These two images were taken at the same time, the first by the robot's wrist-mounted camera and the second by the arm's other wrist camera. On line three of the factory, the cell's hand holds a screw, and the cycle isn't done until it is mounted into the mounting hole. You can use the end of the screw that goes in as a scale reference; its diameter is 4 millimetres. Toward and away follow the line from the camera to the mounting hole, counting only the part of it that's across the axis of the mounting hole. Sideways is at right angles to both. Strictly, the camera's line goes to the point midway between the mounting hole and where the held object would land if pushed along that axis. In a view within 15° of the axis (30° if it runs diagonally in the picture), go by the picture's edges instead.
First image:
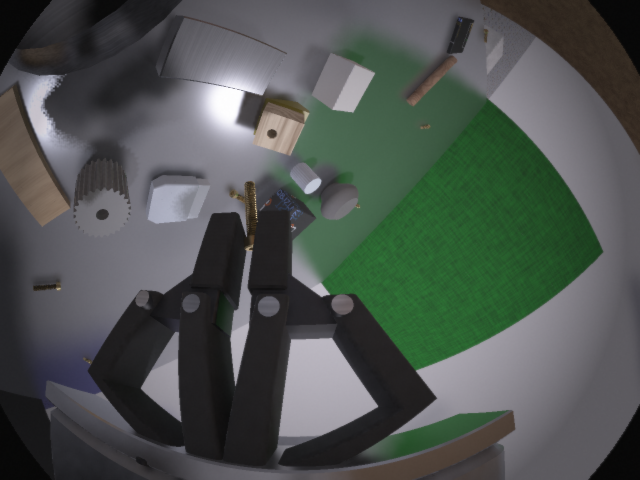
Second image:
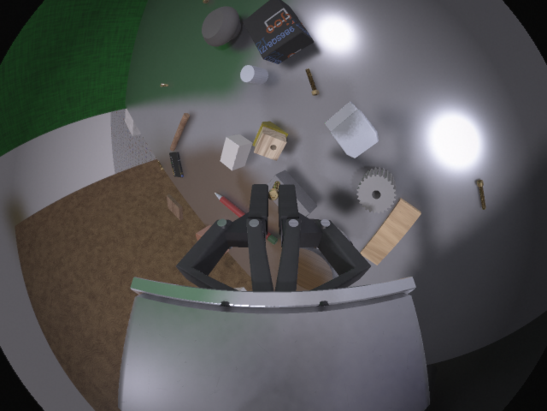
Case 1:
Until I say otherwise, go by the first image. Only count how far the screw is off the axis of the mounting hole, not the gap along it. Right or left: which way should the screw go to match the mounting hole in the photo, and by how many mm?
Right, 2.9 mm
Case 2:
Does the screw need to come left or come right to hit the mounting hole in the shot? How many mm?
Right, 2.9 mm
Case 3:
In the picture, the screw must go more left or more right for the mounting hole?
More right
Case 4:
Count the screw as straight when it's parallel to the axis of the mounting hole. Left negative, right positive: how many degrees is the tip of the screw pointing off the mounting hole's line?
-15°
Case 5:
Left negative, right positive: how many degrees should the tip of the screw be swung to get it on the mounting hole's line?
15°
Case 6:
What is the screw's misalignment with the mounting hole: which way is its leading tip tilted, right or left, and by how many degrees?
Left, 15 degrees
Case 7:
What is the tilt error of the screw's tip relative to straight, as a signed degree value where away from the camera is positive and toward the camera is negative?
-18°
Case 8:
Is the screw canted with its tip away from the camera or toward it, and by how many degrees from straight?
Tip toward the camera, 18°
